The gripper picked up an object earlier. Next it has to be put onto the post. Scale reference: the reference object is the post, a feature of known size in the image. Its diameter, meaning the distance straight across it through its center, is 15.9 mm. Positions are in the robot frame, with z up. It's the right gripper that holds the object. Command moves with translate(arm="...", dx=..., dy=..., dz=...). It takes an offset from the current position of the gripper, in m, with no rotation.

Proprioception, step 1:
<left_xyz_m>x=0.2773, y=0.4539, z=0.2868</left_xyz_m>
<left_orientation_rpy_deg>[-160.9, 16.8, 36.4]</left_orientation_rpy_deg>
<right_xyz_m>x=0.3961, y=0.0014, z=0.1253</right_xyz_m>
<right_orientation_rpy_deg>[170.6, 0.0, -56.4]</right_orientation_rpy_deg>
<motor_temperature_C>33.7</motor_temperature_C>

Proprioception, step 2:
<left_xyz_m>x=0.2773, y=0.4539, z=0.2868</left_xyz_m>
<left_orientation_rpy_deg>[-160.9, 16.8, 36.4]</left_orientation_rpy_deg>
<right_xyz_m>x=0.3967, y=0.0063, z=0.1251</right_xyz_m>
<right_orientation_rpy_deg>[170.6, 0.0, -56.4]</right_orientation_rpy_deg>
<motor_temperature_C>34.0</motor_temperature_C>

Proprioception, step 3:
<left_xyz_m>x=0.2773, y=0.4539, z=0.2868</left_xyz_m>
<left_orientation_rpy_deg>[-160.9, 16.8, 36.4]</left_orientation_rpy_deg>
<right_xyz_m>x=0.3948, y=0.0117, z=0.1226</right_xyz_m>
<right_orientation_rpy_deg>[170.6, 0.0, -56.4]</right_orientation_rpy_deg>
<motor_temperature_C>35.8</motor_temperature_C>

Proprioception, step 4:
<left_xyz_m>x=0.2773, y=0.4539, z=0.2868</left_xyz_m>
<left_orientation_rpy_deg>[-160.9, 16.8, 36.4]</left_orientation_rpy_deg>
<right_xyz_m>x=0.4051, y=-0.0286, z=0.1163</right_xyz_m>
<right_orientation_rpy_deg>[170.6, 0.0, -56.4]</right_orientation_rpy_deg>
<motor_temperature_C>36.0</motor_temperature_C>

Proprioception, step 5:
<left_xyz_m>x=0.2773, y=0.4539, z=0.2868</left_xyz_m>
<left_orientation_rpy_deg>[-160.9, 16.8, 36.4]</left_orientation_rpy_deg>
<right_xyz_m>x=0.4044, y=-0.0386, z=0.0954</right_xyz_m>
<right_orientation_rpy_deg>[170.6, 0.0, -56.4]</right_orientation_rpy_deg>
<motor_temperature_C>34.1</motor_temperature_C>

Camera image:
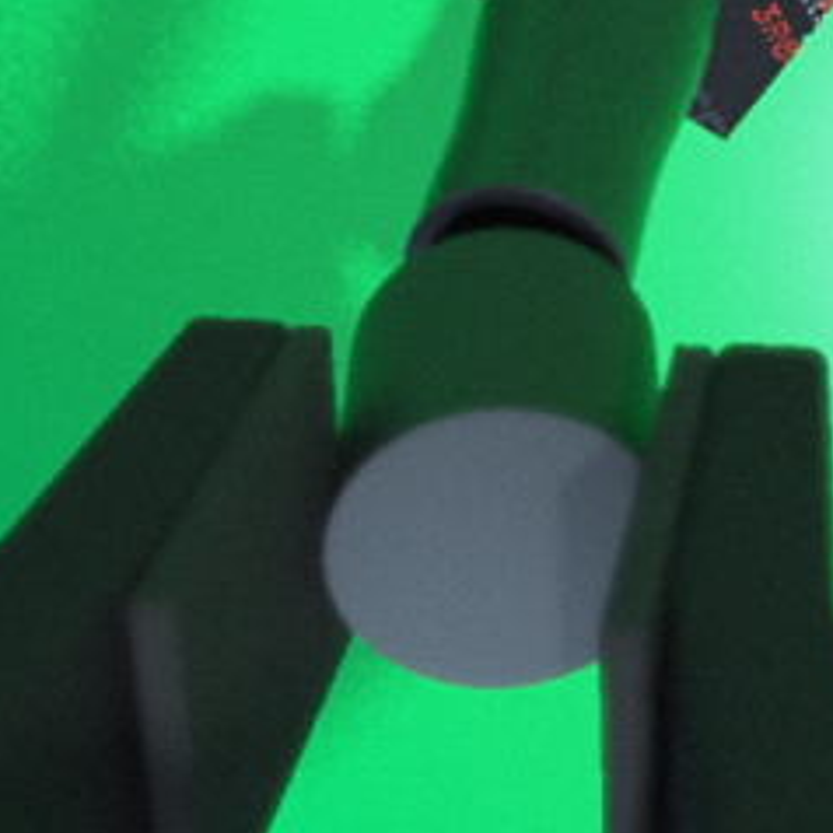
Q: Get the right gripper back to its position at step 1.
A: translate(arm="right", dx=-0.0083, dy=0.0400, dz=0.0299)
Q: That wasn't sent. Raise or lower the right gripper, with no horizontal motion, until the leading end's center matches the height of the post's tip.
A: translate(arm="right", dx=0.0000, dy=0.0000, dz=-0.0095)
